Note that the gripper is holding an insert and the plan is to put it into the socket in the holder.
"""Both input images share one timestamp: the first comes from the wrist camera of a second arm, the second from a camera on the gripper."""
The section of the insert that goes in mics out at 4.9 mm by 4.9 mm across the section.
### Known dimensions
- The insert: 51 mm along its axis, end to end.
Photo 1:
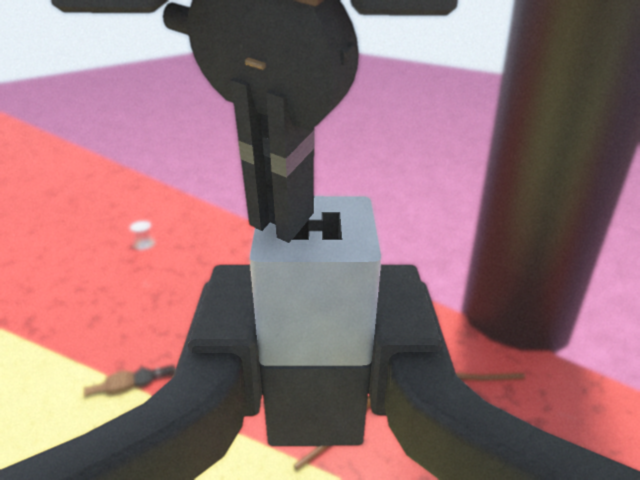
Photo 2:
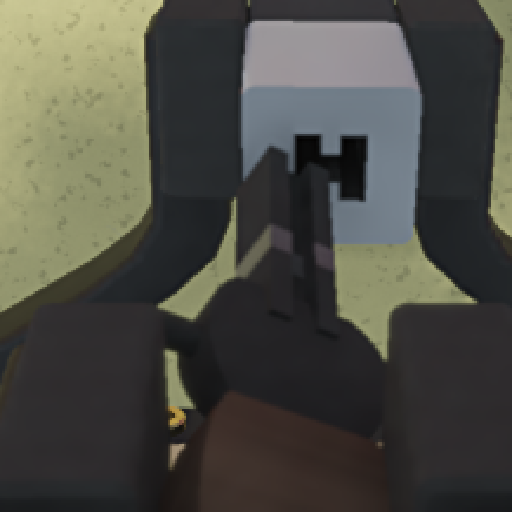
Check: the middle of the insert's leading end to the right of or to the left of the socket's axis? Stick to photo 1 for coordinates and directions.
left
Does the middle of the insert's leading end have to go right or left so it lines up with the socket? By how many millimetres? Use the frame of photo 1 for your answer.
right, 4 mm
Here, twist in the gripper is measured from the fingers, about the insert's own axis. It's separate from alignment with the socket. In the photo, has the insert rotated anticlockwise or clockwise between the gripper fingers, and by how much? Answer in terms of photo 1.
It has rotated 30° clockwise between the fingers.
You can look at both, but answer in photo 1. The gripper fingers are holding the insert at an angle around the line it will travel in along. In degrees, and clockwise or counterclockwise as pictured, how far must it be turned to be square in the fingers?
30 degrees, counterclockwise
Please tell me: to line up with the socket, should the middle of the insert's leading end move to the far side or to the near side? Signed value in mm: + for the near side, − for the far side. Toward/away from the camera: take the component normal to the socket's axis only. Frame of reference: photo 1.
0
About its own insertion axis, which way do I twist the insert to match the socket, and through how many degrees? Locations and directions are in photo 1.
Counterclockwise, through 30 degrees.
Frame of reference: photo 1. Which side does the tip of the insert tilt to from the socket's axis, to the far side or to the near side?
far side
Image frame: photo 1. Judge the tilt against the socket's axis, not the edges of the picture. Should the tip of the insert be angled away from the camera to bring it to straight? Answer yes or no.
no
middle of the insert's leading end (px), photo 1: [281, 220]
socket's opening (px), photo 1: [315, 225]
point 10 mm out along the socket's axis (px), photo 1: [315, 135]
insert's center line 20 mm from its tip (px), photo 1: [271, 29]
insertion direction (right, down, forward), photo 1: [-0.01, 0.82, 0.57]
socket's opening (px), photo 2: [330, 168]
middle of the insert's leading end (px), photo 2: [282, 179]
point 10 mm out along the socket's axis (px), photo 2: [336, 233]
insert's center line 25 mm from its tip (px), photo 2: [288, 458]
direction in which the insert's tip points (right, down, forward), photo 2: [-0.05, -0.67, 0.74]
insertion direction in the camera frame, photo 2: [-0.05, -0.48, 0.87]
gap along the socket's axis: 1 mm
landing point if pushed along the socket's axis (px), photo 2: [282, 173]
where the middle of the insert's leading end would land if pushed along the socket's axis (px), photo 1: [282, 227]
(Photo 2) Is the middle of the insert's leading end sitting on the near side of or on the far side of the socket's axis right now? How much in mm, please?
0 mm
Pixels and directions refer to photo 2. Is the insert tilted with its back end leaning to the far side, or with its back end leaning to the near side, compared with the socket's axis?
far side
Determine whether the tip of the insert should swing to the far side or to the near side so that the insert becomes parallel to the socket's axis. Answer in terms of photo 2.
far side
